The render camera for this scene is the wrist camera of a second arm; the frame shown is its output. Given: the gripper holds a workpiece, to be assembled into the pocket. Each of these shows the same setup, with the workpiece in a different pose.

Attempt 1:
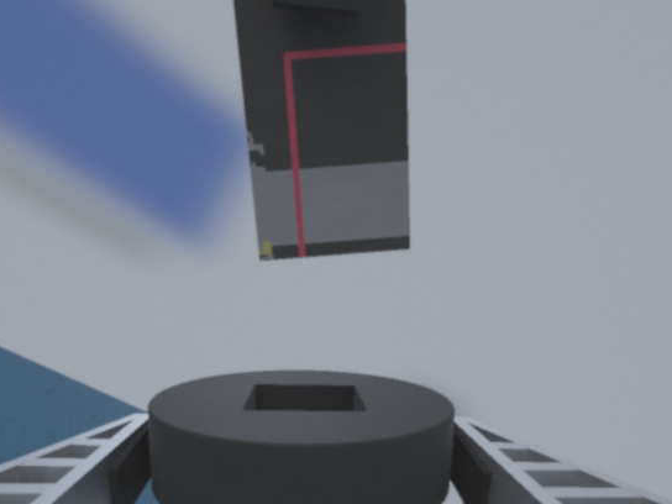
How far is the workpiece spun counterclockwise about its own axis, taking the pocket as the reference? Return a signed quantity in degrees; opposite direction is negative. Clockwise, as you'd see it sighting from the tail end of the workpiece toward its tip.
0
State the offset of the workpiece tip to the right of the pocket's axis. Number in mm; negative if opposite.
4.7
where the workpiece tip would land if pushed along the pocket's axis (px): (327, 416)
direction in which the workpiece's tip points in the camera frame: [0.07, 0.96, 0.27]

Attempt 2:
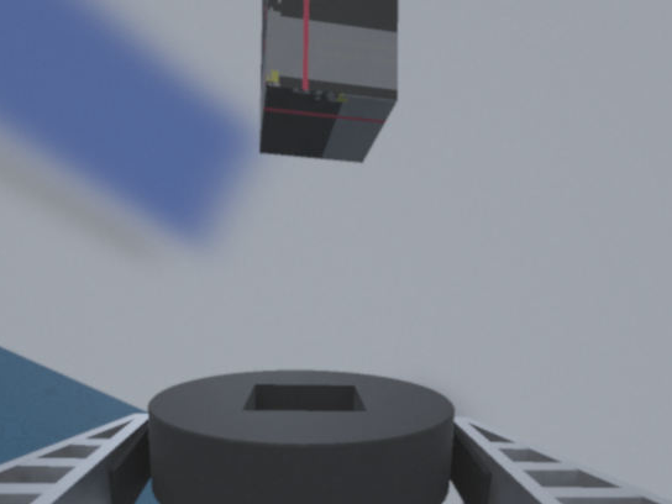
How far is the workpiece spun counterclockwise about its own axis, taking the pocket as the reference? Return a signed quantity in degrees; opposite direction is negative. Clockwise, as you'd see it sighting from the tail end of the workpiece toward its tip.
8
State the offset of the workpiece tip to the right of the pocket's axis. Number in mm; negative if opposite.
2.7
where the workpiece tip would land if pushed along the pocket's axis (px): (316, 398)
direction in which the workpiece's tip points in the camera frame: [-0.01, 1.00, -0.05]

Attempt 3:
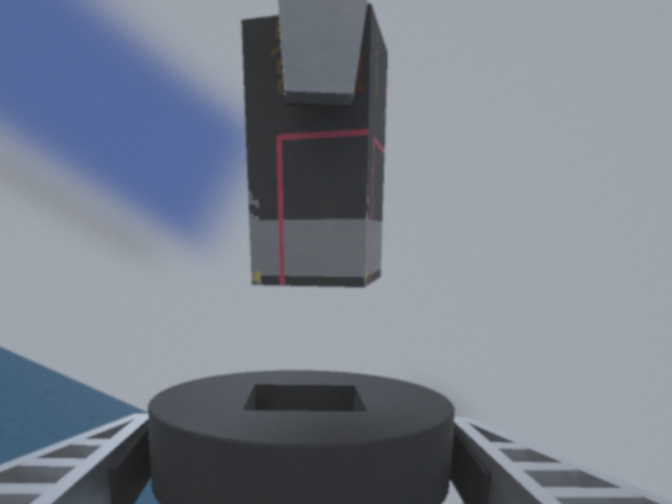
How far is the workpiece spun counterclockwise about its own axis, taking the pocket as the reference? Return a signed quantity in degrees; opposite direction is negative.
-16
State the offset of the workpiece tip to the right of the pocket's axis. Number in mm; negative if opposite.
3.2
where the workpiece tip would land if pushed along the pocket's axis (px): (318, 392)
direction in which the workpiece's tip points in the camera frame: [0.01, 0.96, 0.27]

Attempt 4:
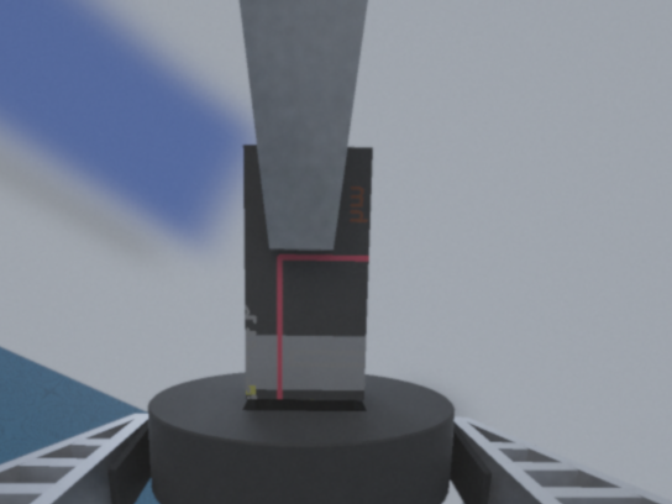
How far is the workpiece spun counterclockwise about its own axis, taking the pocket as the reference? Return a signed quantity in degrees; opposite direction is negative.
0
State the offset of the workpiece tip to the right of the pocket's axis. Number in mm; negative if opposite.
0.0
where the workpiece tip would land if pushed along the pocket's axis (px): (304, 396)
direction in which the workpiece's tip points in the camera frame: [-0.02, 0.98, 0.18]

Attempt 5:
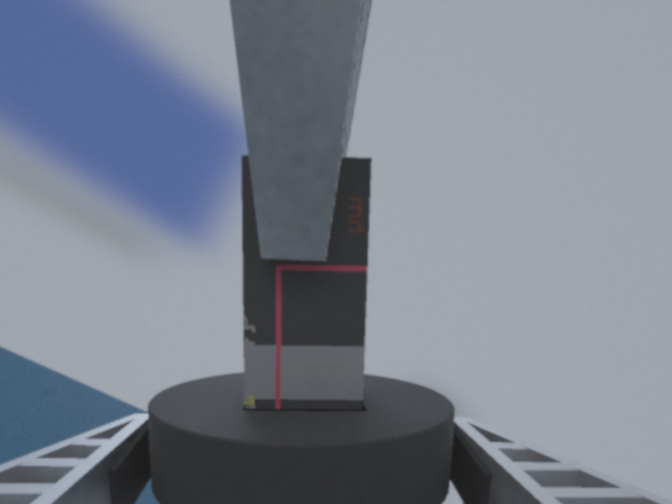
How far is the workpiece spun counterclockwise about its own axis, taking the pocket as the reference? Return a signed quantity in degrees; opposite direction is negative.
0
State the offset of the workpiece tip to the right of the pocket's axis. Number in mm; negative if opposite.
-0.3
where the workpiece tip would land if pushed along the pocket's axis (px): (303, 396)
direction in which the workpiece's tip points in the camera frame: [-0.01, 0.98, 0.19]

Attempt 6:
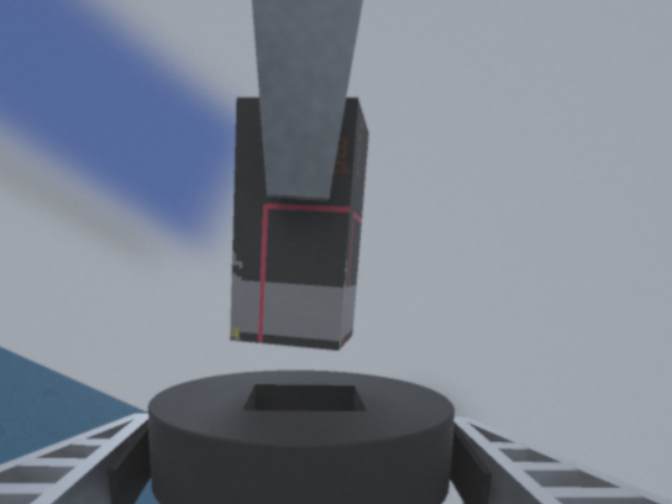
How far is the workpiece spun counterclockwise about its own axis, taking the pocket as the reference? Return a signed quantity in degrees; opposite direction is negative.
-12
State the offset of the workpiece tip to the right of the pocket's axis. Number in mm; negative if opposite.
-2.1
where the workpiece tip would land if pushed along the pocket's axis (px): (295, 389)
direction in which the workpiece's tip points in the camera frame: [-0.06, 0.97, 0.21]

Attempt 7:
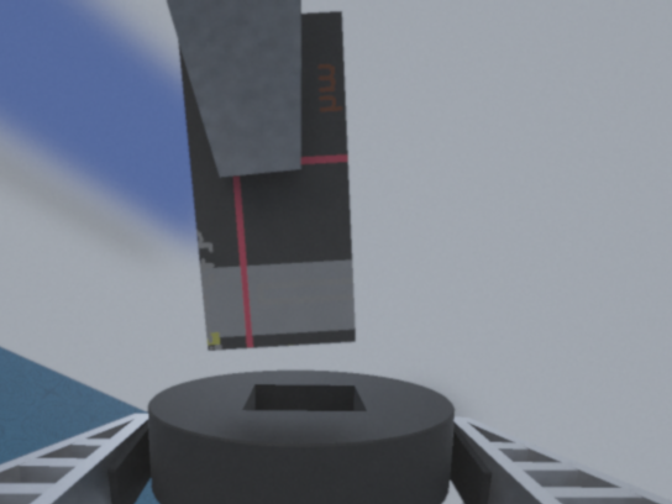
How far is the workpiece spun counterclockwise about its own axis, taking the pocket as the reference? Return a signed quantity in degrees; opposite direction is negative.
0
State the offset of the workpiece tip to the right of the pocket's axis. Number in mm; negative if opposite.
-4.1
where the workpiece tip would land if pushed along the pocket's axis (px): (284, 417)
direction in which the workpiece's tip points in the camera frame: [0.06, 0.98, 0.17]

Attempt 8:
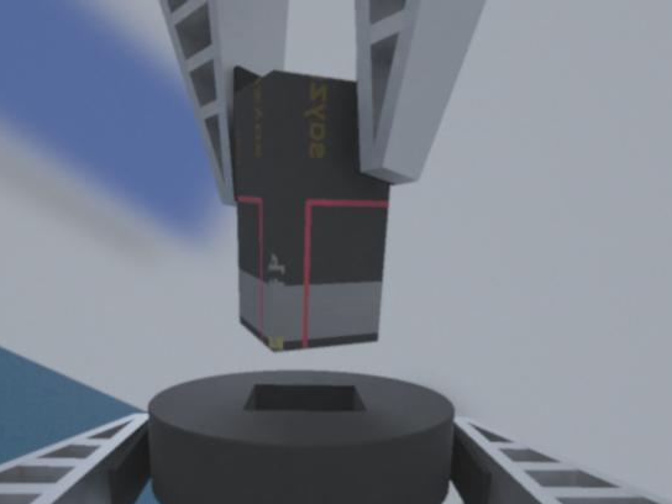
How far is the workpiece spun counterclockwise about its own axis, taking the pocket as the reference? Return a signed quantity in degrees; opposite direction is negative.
23
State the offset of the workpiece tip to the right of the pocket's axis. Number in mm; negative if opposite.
-0.1
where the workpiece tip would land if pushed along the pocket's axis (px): (304, 393)
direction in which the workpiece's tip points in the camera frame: [-0.03, 0.94, 0.35]
